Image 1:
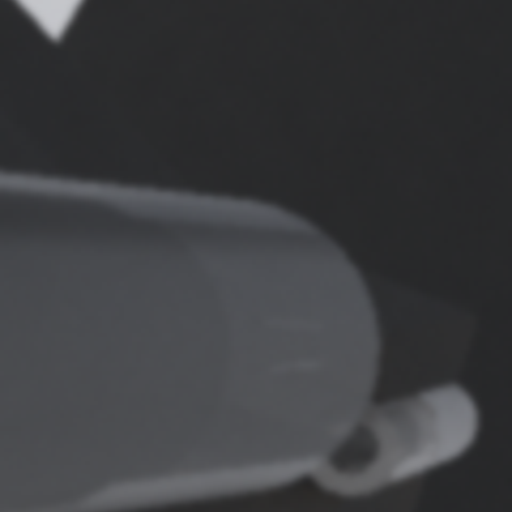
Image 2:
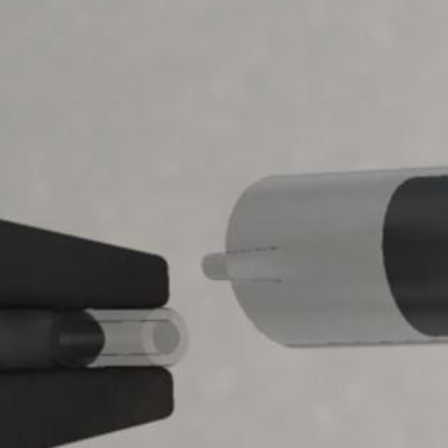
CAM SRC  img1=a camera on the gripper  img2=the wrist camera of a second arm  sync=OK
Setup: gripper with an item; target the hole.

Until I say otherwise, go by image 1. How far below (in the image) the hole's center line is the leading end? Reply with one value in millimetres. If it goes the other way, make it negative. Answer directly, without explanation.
-9.2

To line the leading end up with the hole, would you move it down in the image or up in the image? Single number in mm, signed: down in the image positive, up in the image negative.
9.2

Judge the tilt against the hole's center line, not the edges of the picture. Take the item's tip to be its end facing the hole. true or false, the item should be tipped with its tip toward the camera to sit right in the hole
false

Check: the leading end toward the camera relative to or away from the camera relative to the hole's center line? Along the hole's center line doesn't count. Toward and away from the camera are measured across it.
Toward

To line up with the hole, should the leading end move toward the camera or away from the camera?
Away

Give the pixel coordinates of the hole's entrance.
(350, 448)

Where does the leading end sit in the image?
(313, 344)

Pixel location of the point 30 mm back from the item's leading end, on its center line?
(80, 349)

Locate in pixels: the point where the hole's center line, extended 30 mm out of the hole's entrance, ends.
(202, 499)

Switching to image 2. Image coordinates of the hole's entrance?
(166, 337)

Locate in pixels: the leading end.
(212, 266)

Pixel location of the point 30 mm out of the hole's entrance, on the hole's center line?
(392, 333)

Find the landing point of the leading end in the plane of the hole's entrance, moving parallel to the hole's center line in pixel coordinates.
(146, 267)

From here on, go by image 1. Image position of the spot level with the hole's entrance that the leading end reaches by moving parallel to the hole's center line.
(349, 337)

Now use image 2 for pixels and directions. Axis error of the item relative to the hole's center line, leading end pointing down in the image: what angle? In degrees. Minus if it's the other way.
1
